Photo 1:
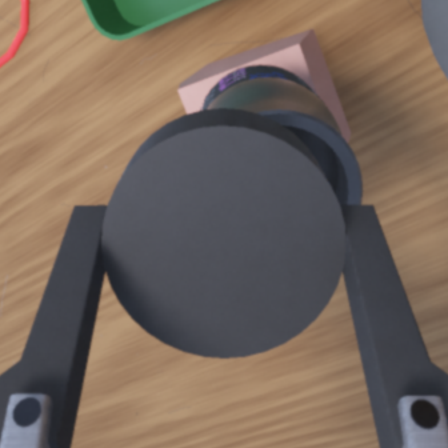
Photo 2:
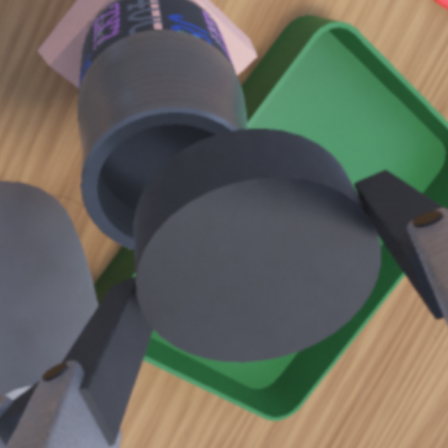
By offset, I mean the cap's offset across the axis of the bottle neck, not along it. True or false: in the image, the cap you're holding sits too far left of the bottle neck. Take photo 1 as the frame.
True

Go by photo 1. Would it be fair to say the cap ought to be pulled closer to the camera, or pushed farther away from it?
pushed

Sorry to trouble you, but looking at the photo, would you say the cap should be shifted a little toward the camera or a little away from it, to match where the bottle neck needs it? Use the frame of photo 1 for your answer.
away

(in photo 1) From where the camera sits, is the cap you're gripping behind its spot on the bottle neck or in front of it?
In front
